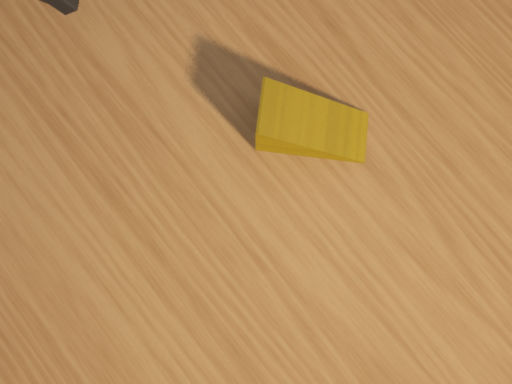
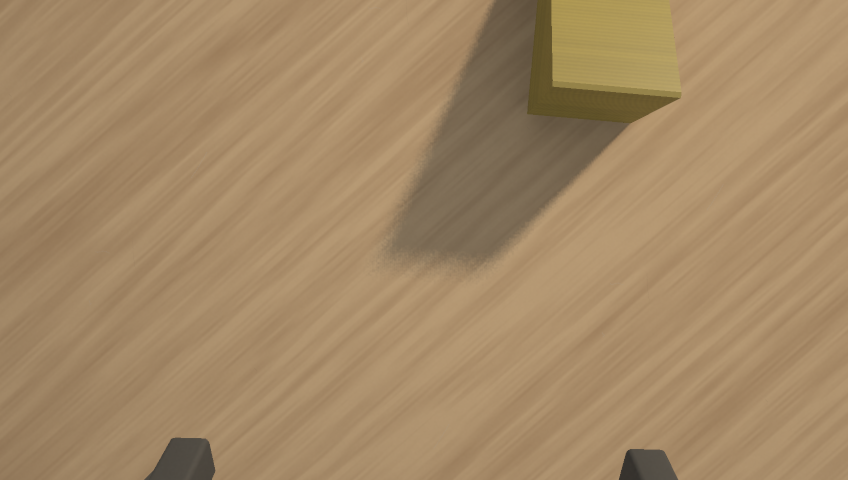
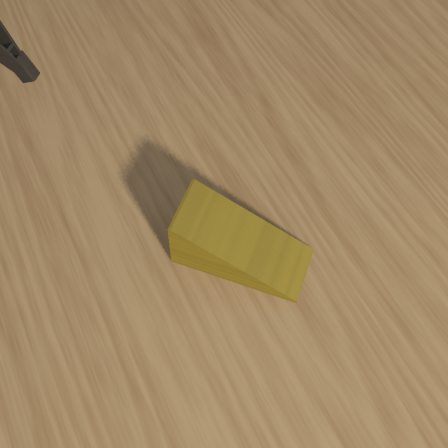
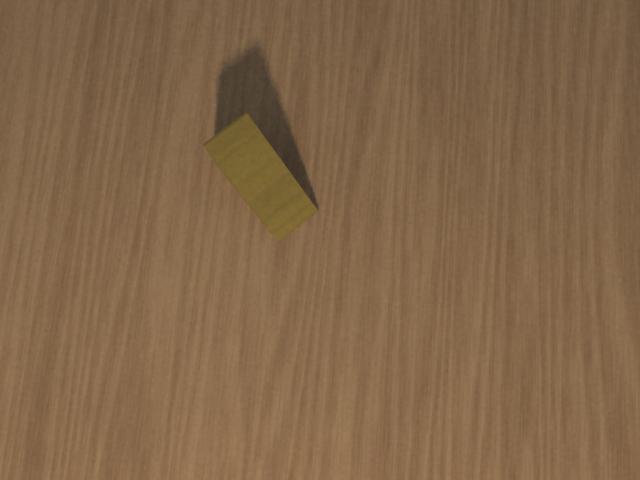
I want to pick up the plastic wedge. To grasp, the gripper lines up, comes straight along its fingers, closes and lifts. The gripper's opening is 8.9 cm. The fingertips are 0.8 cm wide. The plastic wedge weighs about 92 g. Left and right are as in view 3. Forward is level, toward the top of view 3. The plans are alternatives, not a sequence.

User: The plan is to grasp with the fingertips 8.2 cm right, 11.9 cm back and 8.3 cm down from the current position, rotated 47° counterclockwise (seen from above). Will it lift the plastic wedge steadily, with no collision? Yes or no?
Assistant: No

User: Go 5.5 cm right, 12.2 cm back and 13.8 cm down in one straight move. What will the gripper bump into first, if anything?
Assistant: The table

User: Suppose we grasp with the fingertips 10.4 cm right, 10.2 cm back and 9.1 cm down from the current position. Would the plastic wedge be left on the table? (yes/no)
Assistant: no

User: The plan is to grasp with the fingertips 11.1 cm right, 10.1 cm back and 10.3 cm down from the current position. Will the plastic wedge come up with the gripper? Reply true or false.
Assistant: true
